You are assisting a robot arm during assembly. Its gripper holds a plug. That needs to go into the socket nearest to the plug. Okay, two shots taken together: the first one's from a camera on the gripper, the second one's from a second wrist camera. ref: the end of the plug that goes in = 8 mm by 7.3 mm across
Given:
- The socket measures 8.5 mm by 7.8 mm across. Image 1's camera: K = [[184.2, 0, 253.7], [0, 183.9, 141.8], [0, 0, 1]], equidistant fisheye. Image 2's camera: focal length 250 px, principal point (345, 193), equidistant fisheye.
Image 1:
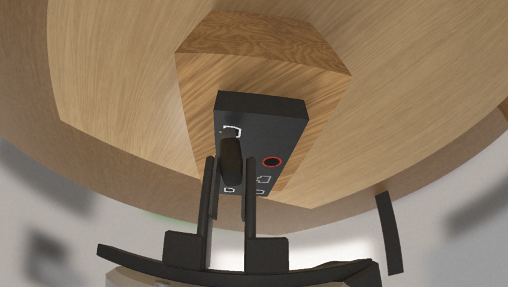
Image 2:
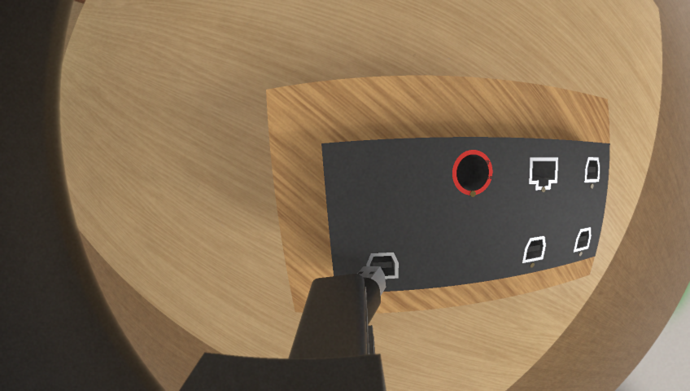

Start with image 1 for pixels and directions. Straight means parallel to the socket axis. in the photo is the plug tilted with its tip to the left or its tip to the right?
left
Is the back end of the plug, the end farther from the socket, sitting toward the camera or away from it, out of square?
Toward the camera
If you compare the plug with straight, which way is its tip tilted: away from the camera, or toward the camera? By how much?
Away from the camera, 18 degrees
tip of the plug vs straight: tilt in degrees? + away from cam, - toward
+18°
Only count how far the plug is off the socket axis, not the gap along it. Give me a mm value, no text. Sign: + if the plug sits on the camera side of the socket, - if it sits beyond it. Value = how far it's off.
3.2
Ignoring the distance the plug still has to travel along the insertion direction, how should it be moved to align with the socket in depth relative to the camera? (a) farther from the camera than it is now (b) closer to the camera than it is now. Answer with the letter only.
a
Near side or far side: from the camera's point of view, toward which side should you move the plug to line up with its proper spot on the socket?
Far side
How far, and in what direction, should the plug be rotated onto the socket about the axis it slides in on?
6 degrees clockwise
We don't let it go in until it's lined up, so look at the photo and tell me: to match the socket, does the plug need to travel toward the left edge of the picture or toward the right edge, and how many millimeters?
Toward the right edge, 1.7 mm
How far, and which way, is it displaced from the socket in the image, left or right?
1.7 mm left
